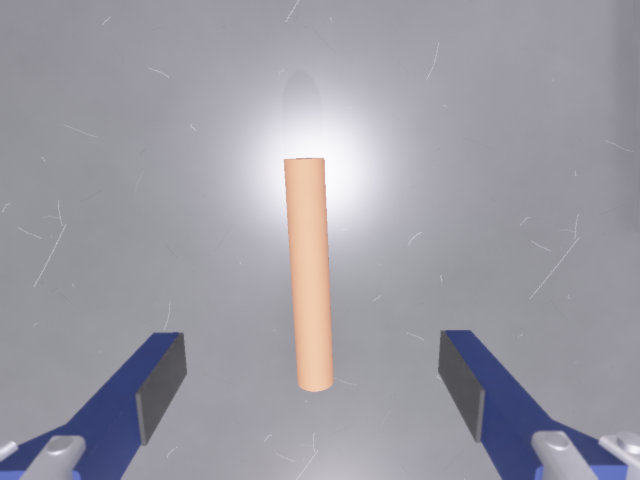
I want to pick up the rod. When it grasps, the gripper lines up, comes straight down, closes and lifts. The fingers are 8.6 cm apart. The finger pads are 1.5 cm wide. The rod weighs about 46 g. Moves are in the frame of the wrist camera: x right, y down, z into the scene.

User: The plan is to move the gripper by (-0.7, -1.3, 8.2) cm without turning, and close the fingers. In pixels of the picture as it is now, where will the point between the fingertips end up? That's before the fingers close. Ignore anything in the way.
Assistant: (302, 286)

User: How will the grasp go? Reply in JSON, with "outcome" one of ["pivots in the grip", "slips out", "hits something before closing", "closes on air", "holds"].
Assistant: {"outcome": "closes on air"}
